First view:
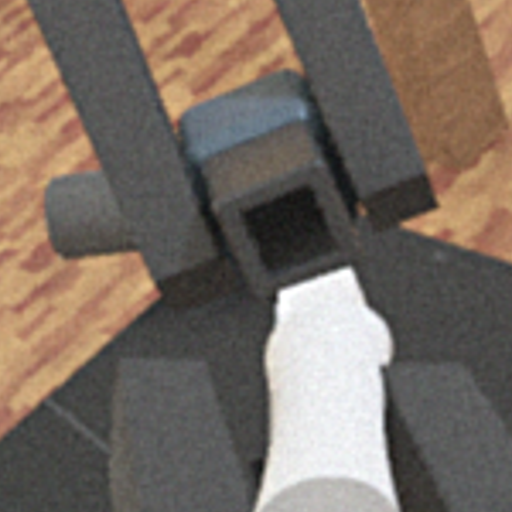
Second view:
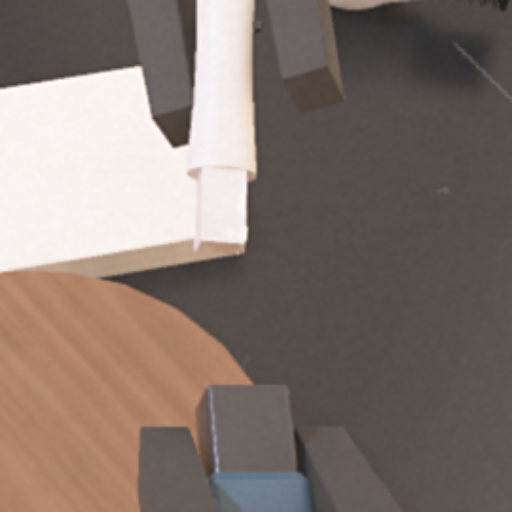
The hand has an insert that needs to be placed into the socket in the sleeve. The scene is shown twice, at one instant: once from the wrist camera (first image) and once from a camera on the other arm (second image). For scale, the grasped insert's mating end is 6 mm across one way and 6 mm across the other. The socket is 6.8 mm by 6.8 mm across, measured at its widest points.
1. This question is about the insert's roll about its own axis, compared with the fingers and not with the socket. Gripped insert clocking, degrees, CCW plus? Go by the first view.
+24°
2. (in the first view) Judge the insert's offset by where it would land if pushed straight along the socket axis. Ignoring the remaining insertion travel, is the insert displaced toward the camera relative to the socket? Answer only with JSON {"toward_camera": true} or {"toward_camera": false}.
{"toward_camera": true}
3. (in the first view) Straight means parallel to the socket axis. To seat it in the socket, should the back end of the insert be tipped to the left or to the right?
right
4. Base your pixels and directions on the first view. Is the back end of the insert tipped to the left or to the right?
left
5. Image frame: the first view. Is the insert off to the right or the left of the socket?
It's off to the right.
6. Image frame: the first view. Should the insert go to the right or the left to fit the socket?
It should go to the left.
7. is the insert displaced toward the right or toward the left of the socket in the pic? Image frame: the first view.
toward the right
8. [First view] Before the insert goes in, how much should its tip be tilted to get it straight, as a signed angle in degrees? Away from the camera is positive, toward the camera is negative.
-8°
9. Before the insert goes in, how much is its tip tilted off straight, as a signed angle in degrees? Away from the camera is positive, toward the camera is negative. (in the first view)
+8°
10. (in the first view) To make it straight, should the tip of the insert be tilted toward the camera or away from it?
The tip should be tilted 8° toward the camera.
